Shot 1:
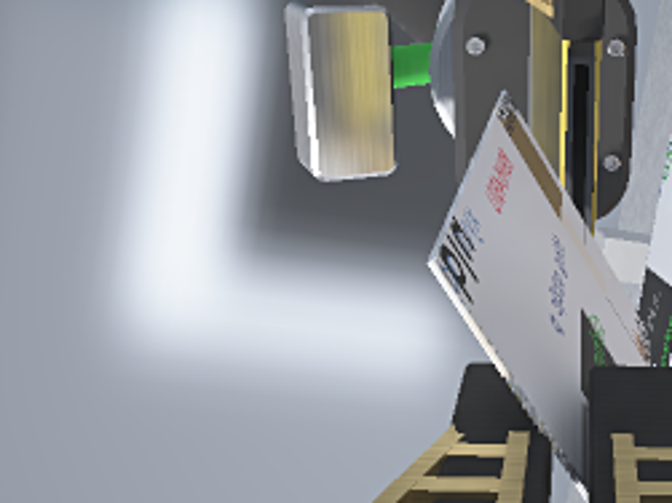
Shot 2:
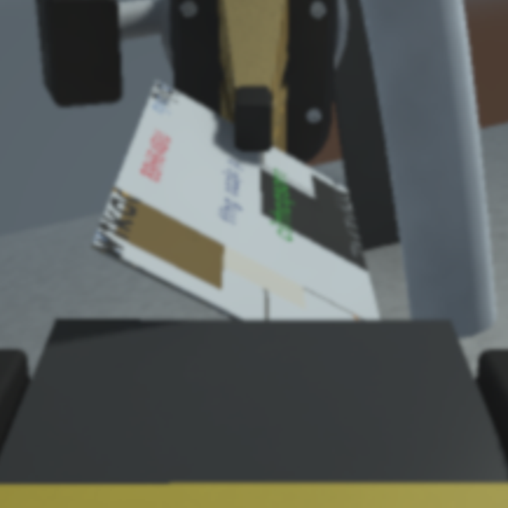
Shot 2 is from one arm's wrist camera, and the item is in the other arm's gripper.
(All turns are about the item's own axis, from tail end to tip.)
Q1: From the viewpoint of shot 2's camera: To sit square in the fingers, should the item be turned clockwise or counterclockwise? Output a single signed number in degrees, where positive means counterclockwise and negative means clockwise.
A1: 31
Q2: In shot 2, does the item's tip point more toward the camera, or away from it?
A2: Toward
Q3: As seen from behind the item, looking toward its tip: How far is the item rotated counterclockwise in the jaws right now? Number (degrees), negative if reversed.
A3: 31
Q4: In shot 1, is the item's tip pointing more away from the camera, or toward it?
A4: Away
